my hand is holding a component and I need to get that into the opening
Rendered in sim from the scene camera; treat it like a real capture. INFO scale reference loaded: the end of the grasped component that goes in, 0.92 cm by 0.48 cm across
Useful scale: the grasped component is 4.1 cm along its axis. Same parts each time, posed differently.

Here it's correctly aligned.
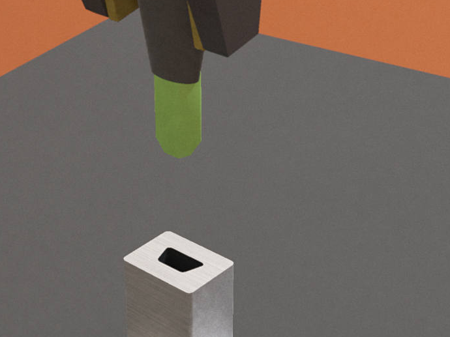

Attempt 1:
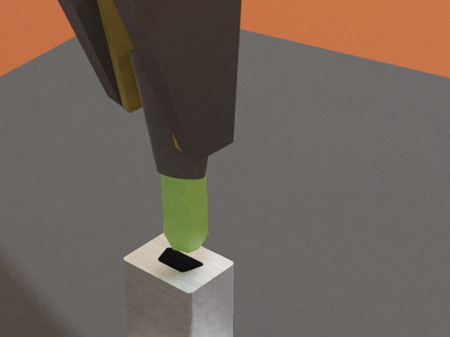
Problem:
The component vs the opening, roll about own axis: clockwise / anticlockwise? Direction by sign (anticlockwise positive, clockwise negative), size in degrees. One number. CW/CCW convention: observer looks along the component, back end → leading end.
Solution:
9
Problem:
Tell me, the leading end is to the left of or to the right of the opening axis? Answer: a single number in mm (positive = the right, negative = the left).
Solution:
1.2
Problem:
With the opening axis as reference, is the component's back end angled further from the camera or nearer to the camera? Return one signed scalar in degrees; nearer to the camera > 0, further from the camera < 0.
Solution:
-8
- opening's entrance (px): [178, 260]
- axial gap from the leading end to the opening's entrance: 2.2 mm

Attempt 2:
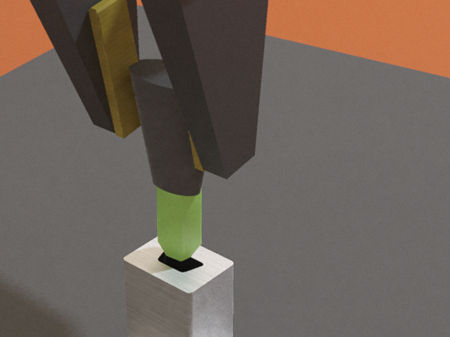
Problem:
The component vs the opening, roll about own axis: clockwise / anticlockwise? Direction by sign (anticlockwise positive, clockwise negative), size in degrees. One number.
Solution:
7
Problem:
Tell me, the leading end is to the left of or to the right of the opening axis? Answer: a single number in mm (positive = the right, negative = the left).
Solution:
-0.2
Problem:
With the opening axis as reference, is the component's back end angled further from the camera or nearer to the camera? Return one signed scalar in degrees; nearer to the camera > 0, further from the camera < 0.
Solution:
1
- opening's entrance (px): [178, 260]
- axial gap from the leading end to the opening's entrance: 0.2 mm

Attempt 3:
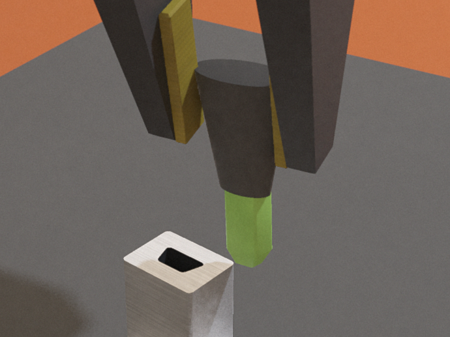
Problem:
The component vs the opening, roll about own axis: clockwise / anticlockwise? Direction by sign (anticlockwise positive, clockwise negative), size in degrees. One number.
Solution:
8
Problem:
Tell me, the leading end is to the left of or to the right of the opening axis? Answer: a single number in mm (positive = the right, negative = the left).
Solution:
13.8
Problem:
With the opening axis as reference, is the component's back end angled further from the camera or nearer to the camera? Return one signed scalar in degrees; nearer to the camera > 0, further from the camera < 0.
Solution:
-2
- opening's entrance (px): [178, 260]
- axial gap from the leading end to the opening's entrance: 2.0 mm

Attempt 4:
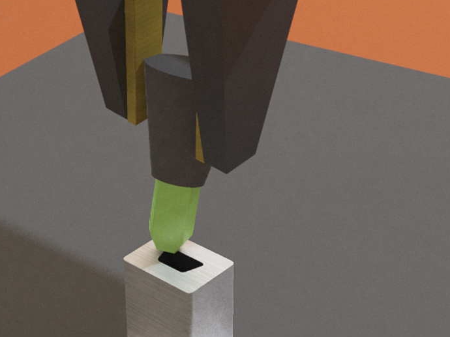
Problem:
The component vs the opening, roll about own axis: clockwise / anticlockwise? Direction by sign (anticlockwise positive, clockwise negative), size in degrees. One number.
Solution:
31
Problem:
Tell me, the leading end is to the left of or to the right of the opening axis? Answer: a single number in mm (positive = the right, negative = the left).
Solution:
-2.3
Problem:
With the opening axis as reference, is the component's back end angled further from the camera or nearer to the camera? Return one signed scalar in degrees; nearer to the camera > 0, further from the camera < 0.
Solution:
0
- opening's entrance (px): [178, 260]
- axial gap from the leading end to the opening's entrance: 0.6 mm

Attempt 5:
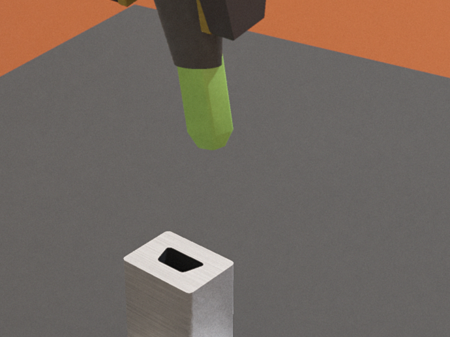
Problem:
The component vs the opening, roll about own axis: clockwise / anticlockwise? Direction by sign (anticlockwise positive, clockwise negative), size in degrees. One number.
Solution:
0
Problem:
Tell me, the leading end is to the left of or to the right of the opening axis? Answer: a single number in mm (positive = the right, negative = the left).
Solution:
6.5
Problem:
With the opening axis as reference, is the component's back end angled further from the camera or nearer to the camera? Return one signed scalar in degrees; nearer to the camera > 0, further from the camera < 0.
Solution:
-8
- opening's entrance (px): [178, 260]
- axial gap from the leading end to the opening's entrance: 27.0 mm

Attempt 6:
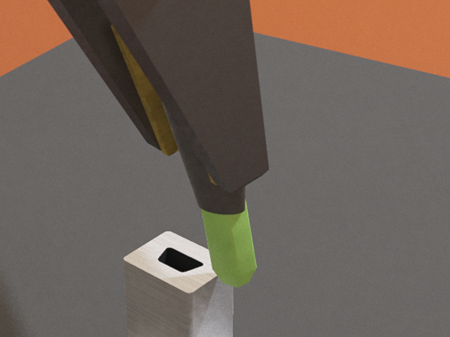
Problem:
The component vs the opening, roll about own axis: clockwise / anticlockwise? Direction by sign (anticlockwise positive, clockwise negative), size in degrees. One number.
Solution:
0
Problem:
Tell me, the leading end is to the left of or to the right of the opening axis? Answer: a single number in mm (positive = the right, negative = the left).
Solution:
11.1
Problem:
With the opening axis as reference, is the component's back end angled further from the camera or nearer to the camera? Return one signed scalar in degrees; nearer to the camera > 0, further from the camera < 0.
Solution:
-6
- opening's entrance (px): [178, 260]
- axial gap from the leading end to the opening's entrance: 0.6 mm

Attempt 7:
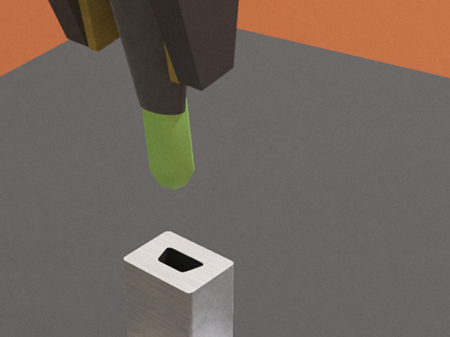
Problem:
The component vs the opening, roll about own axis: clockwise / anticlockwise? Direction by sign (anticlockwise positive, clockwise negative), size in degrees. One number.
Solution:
-2
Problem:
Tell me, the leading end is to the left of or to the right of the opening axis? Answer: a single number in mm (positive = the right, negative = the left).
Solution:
-1.1
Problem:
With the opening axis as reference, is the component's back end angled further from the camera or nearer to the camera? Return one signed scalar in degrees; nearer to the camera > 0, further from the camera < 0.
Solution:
-2
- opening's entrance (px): [178, 260]
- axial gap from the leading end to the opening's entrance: 19.2 mm
